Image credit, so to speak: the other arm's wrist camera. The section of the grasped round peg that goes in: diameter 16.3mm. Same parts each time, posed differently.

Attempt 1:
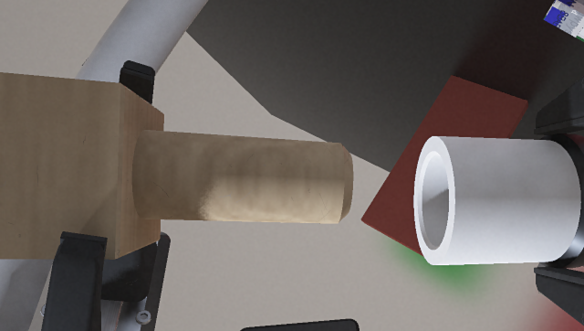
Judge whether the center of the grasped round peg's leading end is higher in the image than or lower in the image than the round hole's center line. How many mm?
higher, 3 mm
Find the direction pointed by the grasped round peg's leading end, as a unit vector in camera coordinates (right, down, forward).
[0.97, 0.04, 0.25]

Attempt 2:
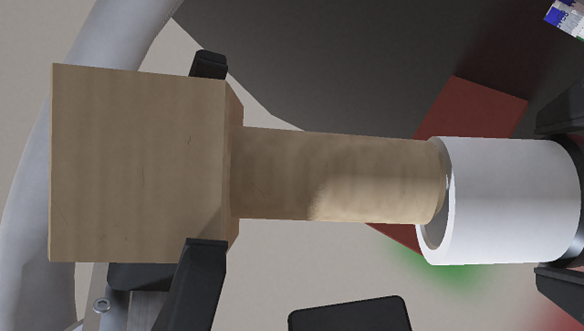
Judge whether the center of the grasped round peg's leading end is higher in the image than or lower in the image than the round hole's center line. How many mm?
higher, 3 mm
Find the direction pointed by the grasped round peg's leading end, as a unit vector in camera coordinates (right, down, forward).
[0.97, 0.04, 0.23]

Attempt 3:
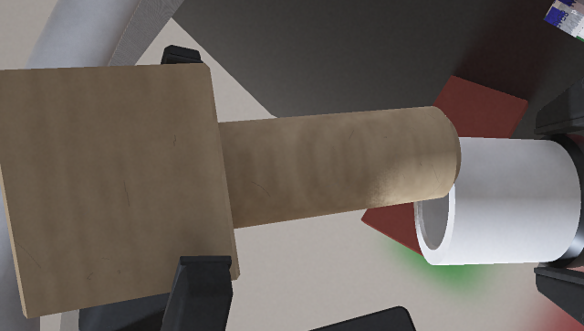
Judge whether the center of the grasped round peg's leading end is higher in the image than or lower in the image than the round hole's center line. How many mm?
higher, 9 mm
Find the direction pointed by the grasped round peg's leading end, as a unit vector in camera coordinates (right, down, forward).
[0.93, -0.14, 0.33]
